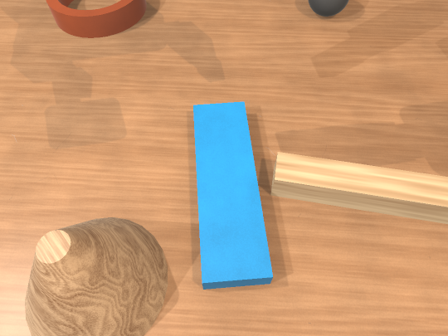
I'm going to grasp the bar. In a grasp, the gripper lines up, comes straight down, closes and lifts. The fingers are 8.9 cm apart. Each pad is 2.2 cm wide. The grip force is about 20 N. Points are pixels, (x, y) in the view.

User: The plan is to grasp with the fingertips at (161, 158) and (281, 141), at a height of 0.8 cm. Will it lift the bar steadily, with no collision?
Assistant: Yes
